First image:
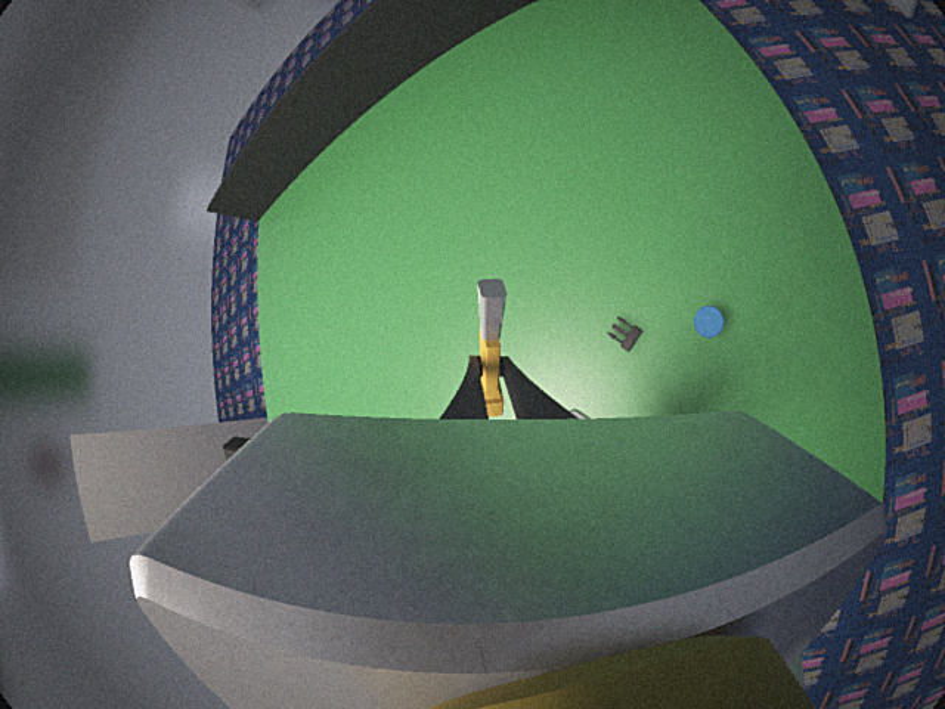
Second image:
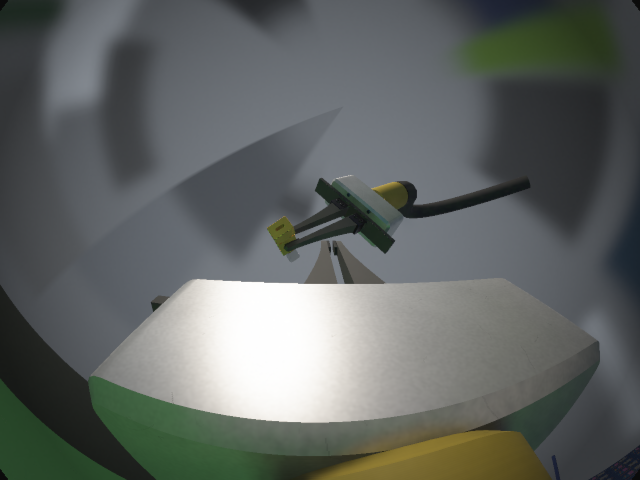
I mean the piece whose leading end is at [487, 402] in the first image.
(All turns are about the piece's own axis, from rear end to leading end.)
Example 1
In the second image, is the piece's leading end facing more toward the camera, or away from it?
toward
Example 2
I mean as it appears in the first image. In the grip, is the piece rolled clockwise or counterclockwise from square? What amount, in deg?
counterclockwise, 6°
